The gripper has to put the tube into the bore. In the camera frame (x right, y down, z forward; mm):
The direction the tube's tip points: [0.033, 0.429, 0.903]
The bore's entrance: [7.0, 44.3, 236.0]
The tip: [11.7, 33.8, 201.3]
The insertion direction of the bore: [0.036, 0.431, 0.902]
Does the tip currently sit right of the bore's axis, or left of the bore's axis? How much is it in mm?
6 mm right

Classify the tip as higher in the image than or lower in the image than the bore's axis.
lower

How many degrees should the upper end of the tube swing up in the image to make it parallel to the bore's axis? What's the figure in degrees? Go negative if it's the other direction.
0.1

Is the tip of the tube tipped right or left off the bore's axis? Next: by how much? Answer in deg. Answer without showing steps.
0.2 degrees left
